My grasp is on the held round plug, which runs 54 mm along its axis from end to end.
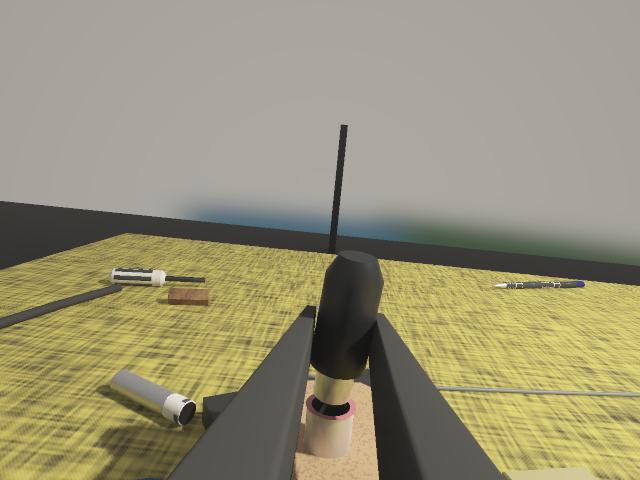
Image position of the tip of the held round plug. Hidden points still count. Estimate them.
(330, 397)

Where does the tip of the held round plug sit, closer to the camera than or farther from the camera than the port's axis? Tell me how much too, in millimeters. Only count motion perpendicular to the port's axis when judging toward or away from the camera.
Farther, 1.0 mm

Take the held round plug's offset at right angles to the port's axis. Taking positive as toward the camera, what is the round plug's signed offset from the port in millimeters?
-1.0 mm

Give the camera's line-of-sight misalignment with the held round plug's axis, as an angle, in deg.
56°

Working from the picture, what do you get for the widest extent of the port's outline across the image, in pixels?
39 px

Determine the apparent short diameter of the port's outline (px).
21 px

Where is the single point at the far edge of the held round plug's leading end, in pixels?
(331, 390)

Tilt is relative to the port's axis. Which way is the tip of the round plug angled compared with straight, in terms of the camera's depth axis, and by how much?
Away from the camera, 4°

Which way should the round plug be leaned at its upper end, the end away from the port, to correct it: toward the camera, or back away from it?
Back away from it

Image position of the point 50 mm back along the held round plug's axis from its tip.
(356, 267)

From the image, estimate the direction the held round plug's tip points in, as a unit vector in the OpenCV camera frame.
[-0.17, 0.96, 0.24]

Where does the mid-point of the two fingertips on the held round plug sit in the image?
(342, 330)

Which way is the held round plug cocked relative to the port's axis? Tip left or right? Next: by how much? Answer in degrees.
Left, 4°

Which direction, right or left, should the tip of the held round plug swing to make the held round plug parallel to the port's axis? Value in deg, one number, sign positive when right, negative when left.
4

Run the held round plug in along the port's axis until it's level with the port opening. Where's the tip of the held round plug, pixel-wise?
(330, 403)

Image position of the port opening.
(330, 405)
